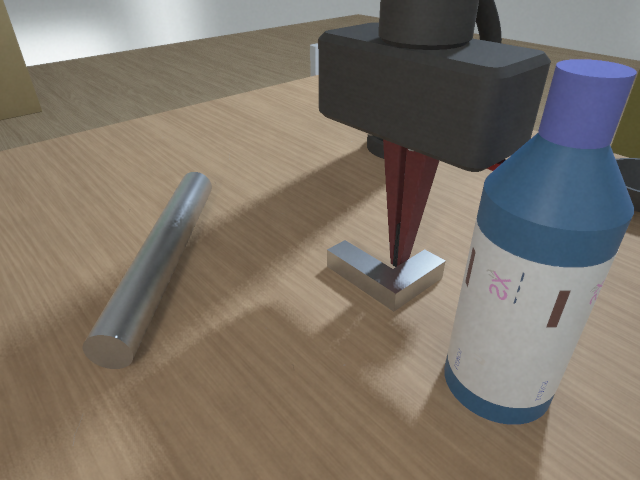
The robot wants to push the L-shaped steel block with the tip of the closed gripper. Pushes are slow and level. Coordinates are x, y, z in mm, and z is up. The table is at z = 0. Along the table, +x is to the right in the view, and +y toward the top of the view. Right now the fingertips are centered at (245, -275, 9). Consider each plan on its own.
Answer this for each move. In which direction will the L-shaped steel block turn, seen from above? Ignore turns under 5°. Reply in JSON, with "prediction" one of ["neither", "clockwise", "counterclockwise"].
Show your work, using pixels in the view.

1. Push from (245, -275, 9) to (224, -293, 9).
Center of mass: (385, 273)
Path: (399, 264) to (375, 279)
The line of the push goes through the center of mass.
That leaves almost no lever to turn it.
Answer: {"prediction": "neither"}

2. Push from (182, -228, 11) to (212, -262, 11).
Center of mass: (385, 273)
Path: (318, 229) to (356, 252)
The line of the push goes through the center of mass.
That leaves almost no lever to turn it.
Answer: {"prediction": "neither"}

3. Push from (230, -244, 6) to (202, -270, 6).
Center of mass: (385, 273)
Path: (376, 245) to (343, 264)
Looking along the push, its line passes 33 mm right of the center of mass.
Pushing on the right turns it counterclockwise.
Answer: {"prediction": "counterclockwise"}
